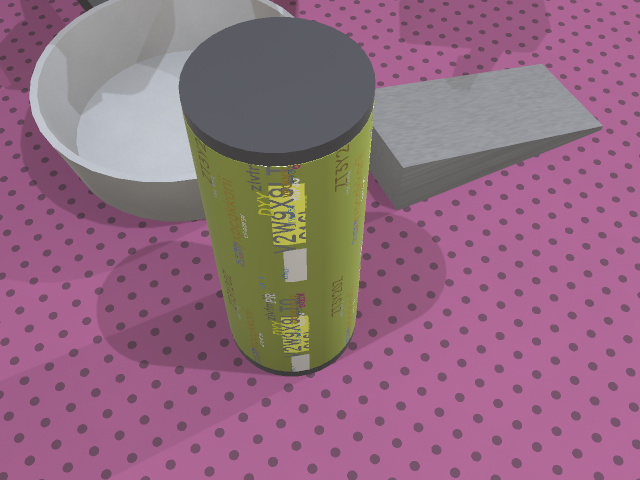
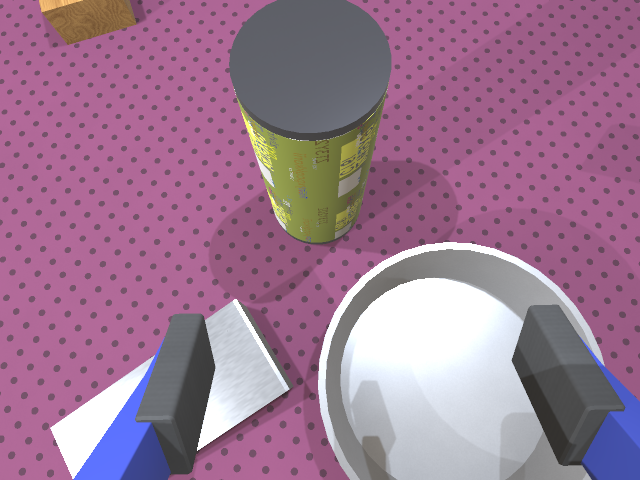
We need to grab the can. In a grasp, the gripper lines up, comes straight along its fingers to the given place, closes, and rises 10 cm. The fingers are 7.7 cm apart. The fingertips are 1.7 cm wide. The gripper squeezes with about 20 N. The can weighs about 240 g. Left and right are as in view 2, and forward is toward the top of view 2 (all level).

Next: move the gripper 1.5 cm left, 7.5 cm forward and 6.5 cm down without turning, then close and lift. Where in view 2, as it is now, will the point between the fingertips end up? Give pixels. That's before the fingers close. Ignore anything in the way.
(312, 169)

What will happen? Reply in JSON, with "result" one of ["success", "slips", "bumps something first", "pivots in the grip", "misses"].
{"result": "success"}

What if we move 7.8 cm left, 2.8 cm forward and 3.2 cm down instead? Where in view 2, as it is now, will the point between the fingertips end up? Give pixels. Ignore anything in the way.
(122, 258)

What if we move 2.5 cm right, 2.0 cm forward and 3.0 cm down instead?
(432, 279)

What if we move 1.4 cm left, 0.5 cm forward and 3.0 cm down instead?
(310, 327)

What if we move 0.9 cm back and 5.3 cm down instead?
(352, 371)
